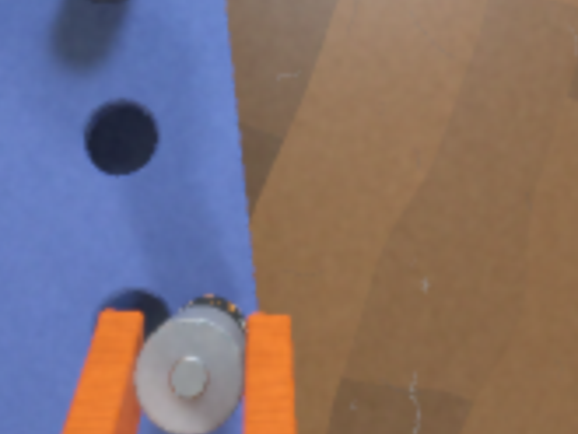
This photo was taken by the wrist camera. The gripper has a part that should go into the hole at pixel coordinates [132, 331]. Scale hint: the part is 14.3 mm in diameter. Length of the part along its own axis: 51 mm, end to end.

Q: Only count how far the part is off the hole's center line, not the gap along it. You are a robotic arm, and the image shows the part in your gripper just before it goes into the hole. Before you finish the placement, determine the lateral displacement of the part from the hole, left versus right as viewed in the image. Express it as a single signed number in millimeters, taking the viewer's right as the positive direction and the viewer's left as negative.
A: +14.7 mm
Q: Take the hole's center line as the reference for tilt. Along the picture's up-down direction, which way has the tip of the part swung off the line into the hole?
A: Upward
